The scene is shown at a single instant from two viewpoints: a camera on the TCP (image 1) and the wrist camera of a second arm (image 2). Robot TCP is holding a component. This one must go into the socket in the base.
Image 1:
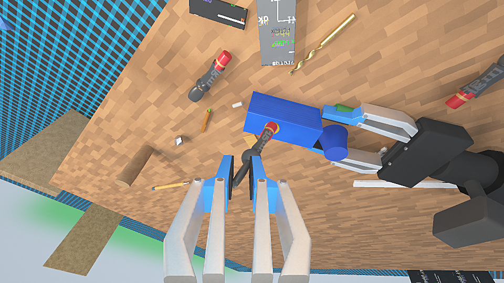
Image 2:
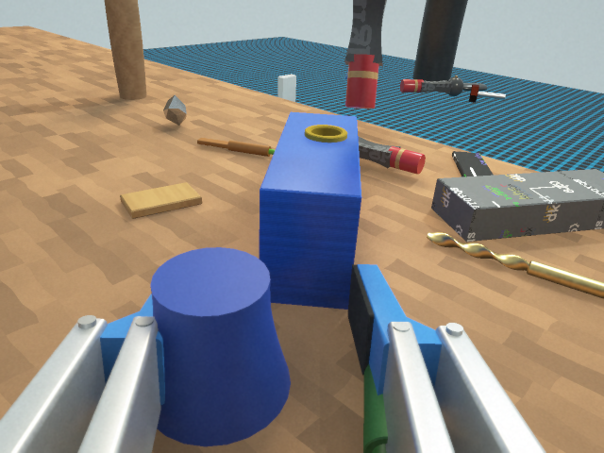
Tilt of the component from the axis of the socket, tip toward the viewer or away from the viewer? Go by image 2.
Toward
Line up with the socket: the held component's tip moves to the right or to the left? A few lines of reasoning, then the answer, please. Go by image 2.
Tip at (359, 107), socket at (326, 130)
Gap along the axis ≈ 11.0 mm
Pushed straight in, it lands at (357, 131)
Its miss has a component of 31.2 px to the right
Scale that way ≈ 2.16 px/mm
Offset = 31.2 / 2.16 = 14.4 mm
=> Left
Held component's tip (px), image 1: (272, 125)
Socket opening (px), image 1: (271, 128)
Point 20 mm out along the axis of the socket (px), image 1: (270, 139)
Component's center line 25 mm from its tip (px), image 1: (264, 138)
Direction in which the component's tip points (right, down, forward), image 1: [0.43, -0.61, 0.67]
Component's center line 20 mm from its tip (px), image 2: (364, 61)
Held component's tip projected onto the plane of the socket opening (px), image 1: (273, 120)
